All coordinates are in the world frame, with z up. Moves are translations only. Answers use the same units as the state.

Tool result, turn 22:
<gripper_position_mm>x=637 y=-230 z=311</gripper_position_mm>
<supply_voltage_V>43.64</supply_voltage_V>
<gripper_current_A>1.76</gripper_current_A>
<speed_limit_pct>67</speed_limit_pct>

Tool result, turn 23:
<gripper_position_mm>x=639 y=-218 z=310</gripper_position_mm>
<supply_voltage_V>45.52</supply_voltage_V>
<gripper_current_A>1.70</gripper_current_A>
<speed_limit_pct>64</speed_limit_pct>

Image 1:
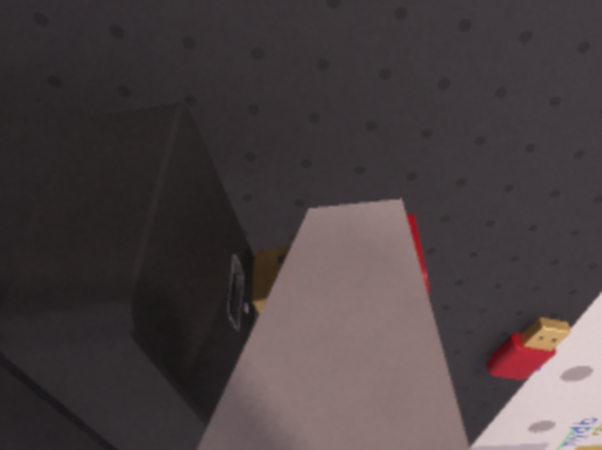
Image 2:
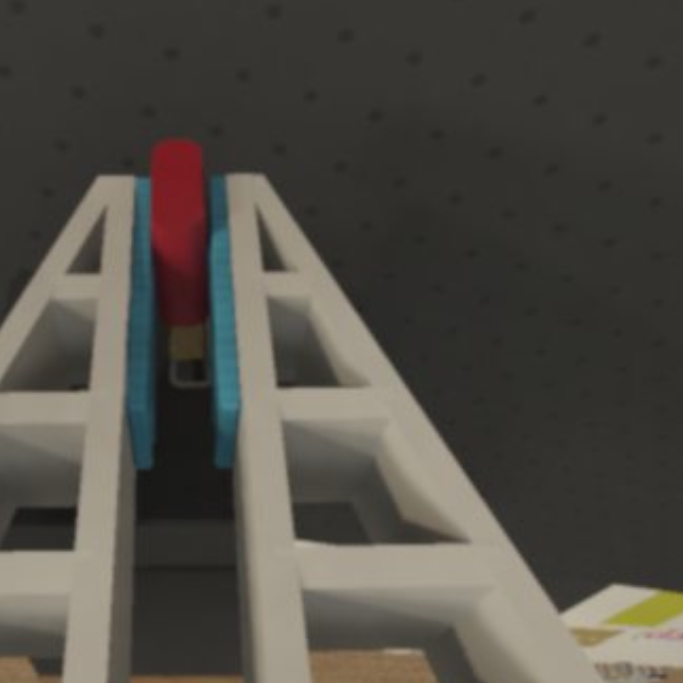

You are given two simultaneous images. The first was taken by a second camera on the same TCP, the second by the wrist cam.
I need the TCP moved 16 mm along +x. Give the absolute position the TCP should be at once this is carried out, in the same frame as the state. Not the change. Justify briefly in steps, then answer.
Now at x=639 y=-218 z=310
Move by x=16 y=0 z=0
x: 639 + 16 = 655
y: -218 + 0 = -218
z: 310 + 0 = 310
Answer: x=655 y=-218 z=310
